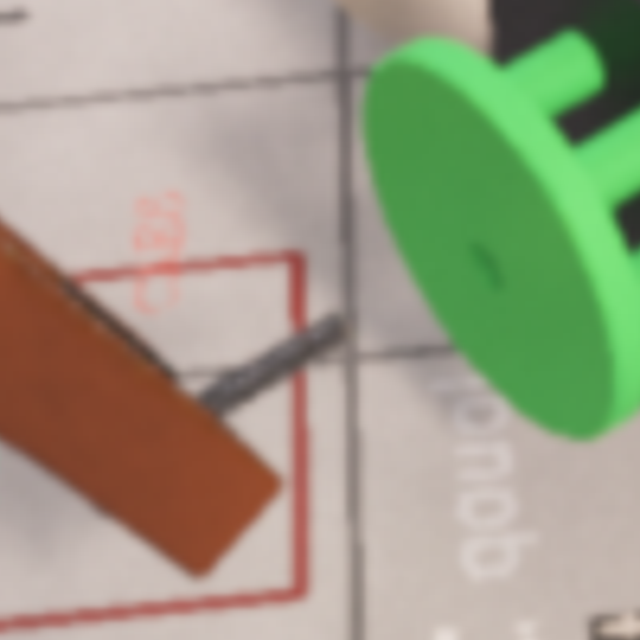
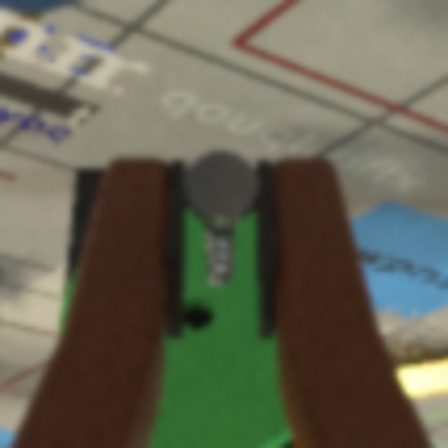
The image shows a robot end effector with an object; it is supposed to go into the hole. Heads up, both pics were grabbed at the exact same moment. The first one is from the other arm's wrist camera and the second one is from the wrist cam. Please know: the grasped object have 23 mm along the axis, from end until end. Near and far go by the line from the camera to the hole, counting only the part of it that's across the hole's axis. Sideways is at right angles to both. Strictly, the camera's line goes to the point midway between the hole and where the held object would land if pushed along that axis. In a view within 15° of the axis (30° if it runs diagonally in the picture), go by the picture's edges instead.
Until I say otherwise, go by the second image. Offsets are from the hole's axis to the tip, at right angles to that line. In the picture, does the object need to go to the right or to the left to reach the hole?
It needs to go to the left.
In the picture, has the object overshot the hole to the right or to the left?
It has overshot to the right.
